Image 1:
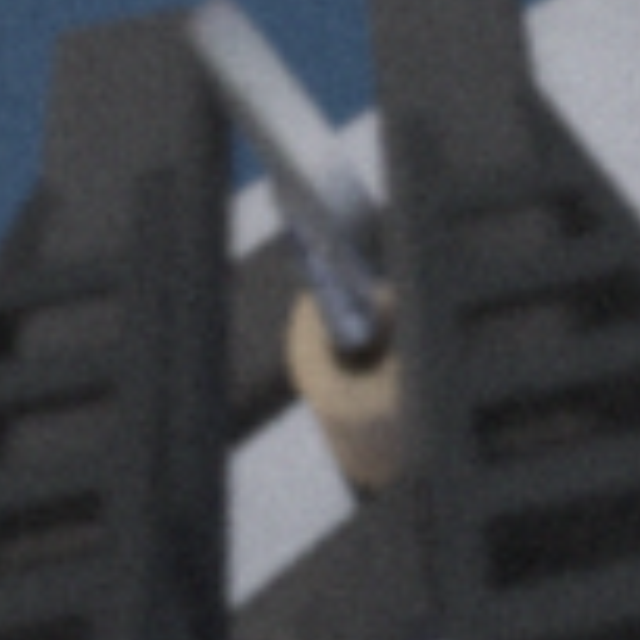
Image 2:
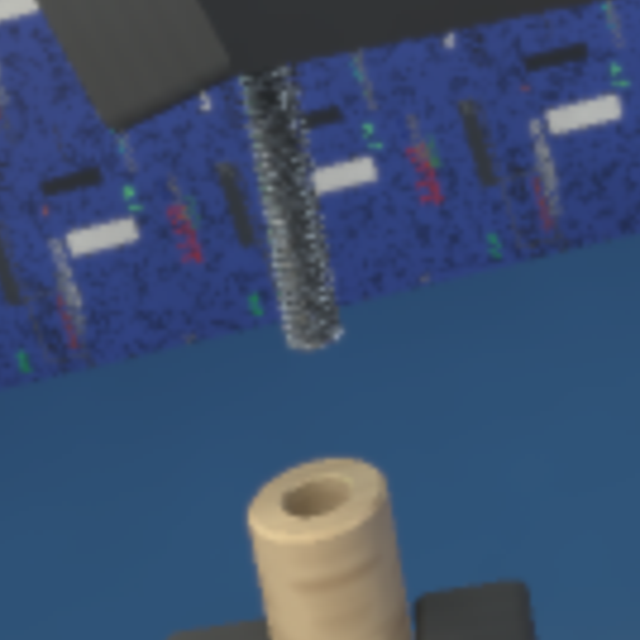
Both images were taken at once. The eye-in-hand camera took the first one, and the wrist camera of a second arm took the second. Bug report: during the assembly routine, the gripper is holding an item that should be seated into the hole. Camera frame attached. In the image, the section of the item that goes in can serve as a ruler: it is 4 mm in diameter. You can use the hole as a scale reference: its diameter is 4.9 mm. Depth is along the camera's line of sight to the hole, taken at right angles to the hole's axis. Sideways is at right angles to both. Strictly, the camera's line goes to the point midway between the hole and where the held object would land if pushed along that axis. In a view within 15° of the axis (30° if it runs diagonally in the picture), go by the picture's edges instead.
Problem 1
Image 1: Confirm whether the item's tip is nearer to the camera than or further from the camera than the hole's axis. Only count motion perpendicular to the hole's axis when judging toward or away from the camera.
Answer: Nearer

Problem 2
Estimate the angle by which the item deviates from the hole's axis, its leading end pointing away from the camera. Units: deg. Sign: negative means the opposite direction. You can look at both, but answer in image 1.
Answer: 0.0

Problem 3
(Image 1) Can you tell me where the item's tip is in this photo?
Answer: (349,310)

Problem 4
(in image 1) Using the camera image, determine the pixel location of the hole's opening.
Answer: (362,335)

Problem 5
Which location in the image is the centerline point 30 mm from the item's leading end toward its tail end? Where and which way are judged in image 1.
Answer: (288,136)

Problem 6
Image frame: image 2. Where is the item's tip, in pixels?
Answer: (314,338)

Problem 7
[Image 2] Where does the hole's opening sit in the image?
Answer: (317,494)

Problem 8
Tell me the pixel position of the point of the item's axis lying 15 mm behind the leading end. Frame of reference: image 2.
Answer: (278,134)

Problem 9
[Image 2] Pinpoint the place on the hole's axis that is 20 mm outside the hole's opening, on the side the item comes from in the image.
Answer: (269,232)

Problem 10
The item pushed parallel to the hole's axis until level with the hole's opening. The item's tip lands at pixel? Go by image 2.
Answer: (342,493)

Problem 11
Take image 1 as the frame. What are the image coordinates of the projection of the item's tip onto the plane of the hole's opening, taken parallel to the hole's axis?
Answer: (368,365)
